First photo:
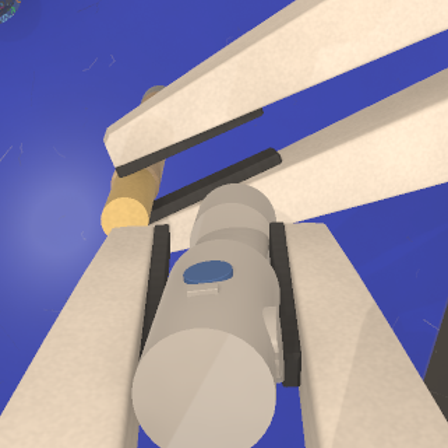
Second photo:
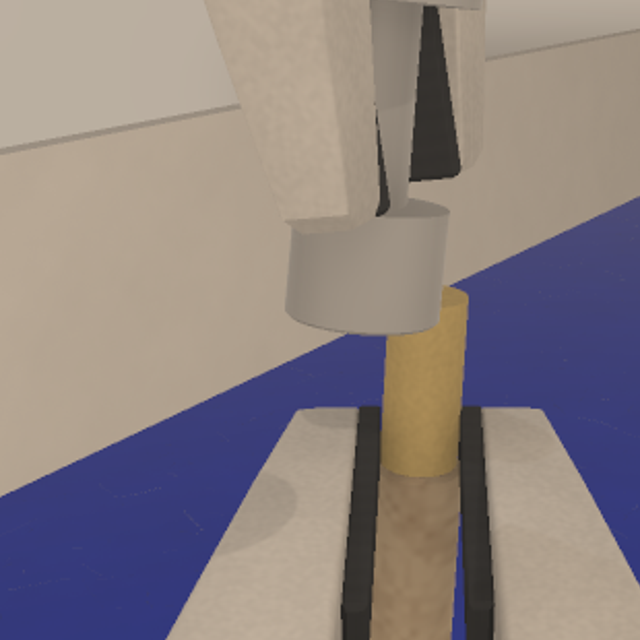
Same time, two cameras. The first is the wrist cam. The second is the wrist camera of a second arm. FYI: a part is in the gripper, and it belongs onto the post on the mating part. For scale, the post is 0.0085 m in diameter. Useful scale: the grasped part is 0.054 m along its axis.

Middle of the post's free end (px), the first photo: (124, 220)
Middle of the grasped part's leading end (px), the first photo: (236, 221)
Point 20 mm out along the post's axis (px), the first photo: (110, 266)
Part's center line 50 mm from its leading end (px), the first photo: (207, 374)
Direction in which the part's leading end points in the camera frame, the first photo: [0.03, -0.15, 0.99]
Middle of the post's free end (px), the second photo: (428, 295)
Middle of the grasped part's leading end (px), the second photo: (362, 316)
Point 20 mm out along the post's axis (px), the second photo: (440, 109)
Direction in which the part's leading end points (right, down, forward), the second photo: [-0.10, 0.99, 0.08]
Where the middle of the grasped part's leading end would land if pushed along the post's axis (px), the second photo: (360, 353)
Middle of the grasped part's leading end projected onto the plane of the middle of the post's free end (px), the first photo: (236, 214)
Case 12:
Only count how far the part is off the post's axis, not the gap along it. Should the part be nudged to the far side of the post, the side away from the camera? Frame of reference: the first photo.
Yes
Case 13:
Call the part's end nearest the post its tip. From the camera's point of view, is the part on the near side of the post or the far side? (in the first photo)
The near side.
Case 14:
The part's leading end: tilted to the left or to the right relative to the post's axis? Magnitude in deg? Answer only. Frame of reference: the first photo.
Right, 5°
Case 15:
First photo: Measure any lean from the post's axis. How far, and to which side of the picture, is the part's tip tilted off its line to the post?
5° to the right
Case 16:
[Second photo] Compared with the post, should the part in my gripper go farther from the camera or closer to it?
It should go farther from the camera.
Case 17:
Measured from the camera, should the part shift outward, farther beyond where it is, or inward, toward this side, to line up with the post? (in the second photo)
Outward
